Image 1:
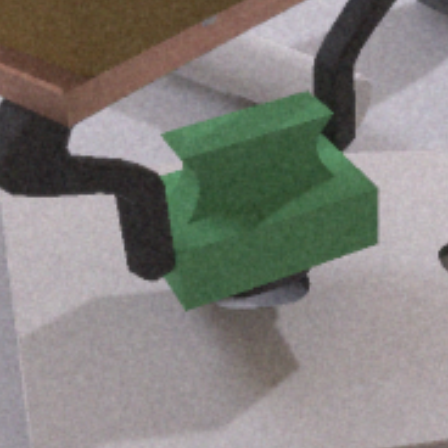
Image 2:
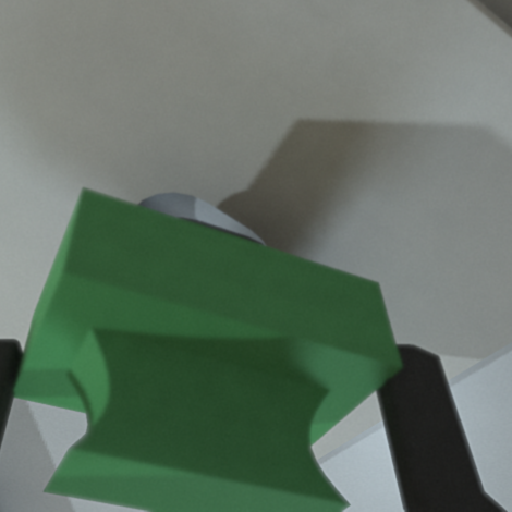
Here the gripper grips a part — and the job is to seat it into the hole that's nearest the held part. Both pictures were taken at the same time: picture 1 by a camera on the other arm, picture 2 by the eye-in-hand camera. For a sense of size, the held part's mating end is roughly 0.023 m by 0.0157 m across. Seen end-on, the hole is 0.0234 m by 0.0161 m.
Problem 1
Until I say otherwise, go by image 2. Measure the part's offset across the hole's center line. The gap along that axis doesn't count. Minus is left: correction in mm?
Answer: -1 mm
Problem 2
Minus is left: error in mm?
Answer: 1 mm
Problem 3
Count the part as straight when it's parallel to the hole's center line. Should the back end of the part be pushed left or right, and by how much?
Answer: Left, 8°
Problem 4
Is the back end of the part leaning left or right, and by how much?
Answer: Right, 8°
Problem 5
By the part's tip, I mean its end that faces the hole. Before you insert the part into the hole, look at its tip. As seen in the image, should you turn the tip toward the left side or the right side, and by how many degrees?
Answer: The right side, 8 degrees
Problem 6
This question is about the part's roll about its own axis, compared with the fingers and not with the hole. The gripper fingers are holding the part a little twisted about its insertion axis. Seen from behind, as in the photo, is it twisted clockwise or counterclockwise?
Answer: Clockwise
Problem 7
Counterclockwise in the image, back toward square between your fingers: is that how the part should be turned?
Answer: Yes
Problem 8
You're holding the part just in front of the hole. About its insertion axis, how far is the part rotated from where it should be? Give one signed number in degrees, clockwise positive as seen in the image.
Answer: -10°
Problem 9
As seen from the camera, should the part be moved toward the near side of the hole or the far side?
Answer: far
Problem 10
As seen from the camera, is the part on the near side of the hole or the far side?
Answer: near
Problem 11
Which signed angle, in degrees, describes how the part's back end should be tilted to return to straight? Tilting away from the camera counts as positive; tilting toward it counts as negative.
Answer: -5°
